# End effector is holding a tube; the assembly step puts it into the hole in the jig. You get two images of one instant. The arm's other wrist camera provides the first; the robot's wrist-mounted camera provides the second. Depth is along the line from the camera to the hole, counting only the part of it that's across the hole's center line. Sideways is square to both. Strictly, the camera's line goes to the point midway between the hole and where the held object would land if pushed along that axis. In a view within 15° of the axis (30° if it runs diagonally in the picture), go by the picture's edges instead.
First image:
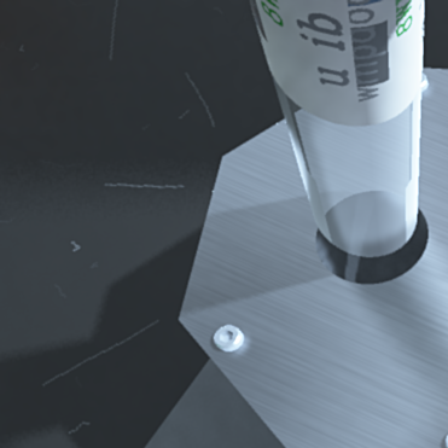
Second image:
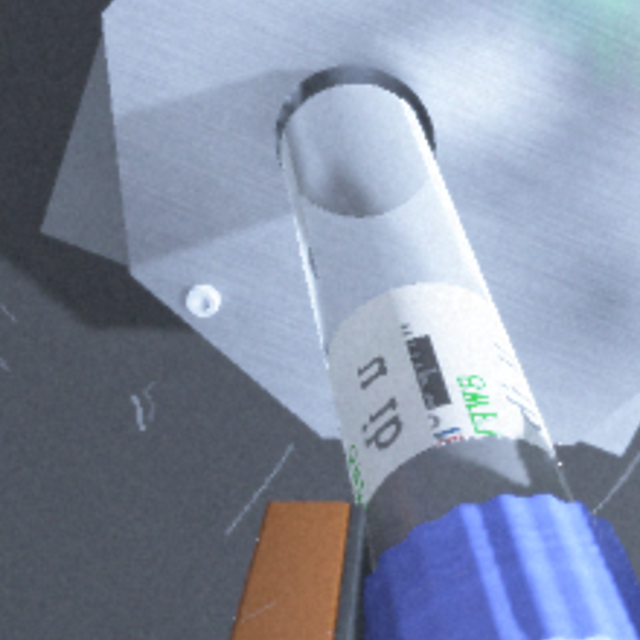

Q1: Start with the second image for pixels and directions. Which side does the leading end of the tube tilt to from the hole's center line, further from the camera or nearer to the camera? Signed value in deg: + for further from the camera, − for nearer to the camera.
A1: -5
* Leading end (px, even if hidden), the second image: (350, 143)
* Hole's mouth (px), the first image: (372, 236)
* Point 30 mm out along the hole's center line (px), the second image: (325, 226)
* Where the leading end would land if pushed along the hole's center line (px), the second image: (355, 131)
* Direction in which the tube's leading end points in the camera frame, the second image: [-0.24, -0.56, 0.80]
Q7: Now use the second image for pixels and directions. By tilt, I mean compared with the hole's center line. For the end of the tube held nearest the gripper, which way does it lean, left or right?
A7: right
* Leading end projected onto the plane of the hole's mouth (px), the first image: (374, 229)
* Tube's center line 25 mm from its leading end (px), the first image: (356, 141)
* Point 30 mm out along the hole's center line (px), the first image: (315, 118)
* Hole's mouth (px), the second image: (355, 143)
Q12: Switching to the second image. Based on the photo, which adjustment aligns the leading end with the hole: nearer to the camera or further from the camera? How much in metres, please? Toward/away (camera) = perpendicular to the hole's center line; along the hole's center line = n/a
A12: 0.002 m further
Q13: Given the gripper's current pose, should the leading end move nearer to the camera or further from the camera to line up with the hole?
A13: Further
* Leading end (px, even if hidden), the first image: (365, 211)
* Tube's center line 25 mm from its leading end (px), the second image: (383, 247)
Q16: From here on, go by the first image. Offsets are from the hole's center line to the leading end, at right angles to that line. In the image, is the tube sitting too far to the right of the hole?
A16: Yes
